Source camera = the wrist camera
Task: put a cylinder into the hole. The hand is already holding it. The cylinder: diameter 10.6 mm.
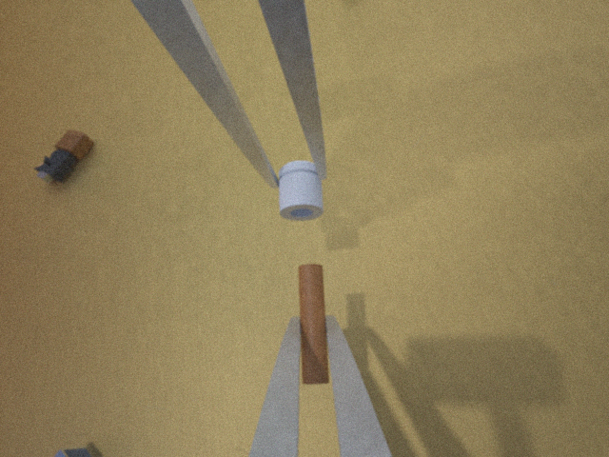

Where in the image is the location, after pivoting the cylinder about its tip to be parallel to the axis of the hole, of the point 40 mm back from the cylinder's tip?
[314, 365]
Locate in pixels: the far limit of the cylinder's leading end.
[310, 269]
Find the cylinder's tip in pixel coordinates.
[310, 266]
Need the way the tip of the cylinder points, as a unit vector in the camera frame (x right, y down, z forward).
[-0.04, -0.94, 0.34]
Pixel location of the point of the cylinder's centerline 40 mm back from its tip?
[314, 365]
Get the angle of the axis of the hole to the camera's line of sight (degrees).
68 degrees
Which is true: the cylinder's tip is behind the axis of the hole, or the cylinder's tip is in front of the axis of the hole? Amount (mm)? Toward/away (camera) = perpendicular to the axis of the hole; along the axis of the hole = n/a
In front, 11.0 mm
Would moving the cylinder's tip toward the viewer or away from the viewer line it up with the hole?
Away
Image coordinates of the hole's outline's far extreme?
[301, 217]
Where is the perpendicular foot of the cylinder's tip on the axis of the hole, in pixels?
[303, 272]
